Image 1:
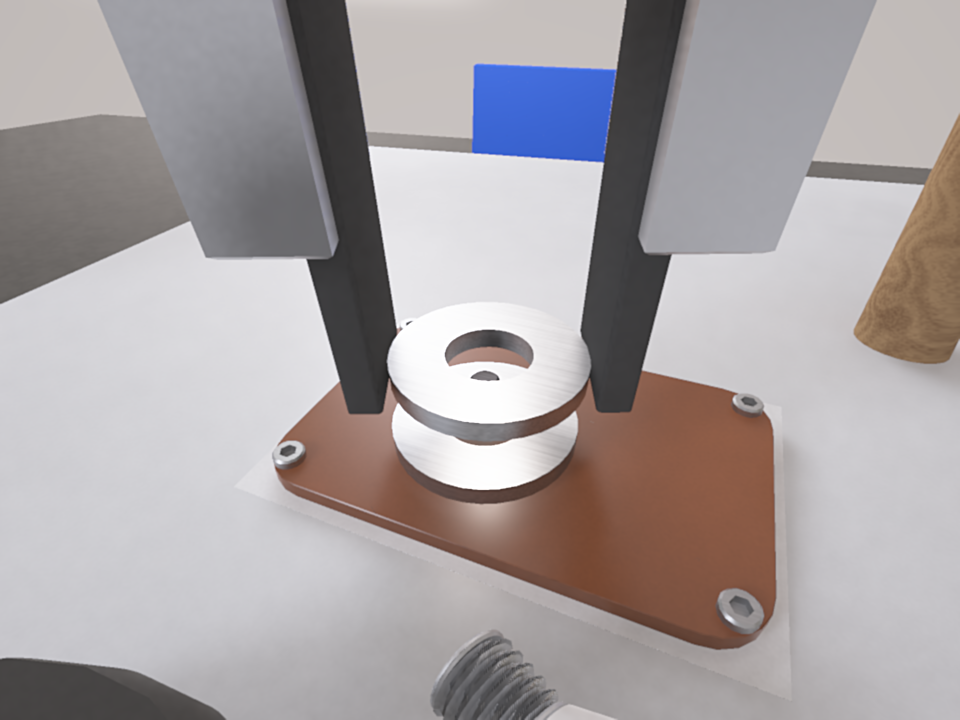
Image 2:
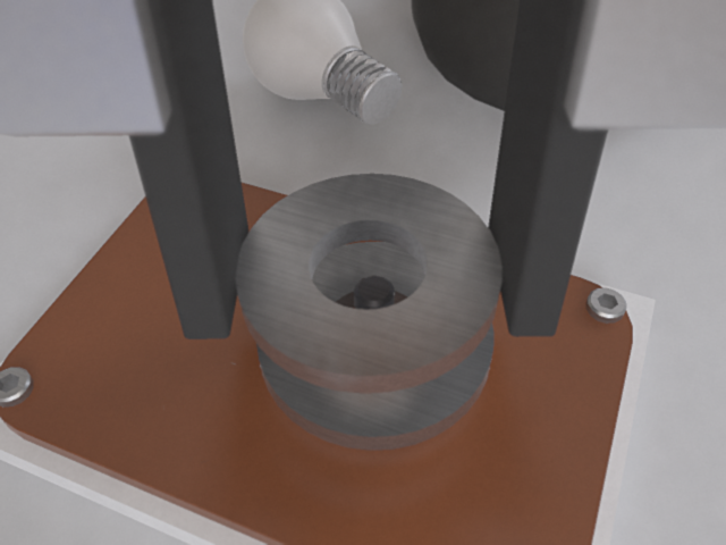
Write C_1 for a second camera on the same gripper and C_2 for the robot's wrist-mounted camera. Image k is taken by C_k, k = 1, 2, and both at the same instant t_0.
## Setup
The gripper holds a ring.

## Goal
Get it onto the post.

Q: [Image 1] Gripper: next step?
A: It's lined up and straight, so slide it straight on.
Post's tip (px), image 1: x=484, y=377
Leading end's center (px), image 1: x=488, y=372
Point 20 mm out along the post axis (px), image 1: x=484, y=286
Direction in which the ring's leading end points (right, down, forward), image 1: [0.00, 0.80, 0.60]
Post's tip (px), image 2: x=374, y=288
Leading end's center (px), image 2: x=368, y=282
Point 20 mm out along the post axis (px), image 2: x=373, y=190
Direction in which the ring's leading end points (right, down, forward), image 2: [0.04, 0.65, 0.76]
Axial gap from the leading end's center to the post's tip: 1.3 mm
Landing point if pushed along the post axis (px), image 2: x=368, y=288
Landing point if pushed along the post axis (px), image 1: x=488, y=377

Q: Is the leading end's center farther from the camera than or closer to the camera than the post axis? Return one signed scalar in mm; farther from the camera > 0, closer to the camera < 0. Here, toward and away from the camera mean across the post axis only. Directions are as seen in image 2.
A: +0.1
